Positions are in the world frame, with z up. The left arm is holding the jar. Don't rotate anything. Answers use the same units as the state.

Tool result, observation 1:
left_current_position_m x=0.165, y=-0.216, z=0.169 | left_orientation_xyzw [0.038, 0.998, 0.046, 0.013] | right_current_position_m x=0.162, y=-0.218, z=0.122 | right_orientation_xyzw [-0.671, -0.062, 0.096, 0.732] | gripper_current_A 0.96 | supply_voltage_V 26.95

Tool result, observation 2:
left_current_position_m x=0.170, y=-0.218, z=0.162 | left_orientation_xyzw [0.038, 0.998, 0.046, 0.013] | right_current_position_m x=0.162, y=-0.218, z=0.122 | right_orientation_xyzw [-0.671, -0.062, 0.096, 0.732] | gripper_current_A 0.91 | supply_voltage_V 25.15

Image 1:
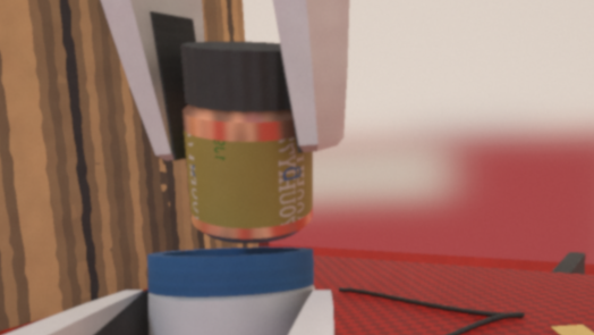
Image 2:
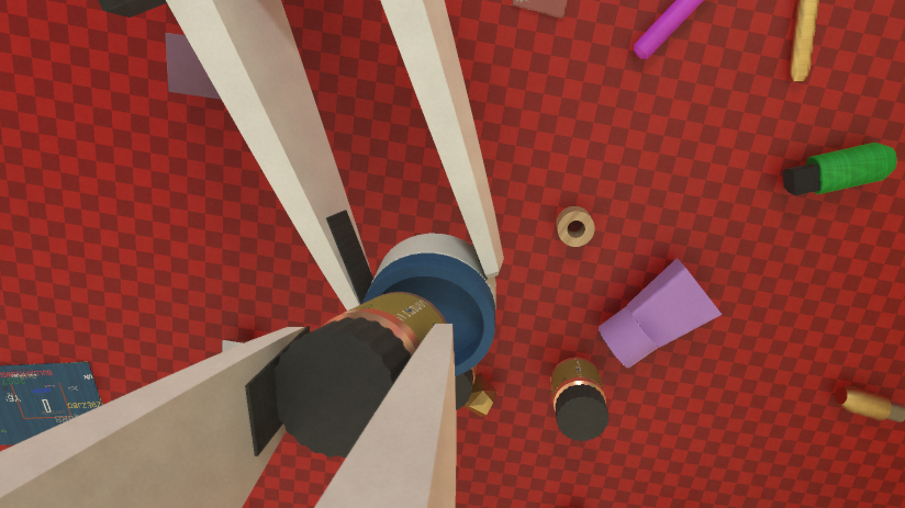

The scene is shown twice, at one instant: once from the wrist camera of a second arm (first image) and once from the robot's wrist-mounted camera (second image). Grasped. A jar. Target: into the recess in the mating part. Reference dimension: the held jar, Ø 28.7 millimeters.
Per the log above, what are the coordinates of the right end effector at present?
x=0.162, y=-0.218, z=0.122
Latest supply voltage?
25.15 V
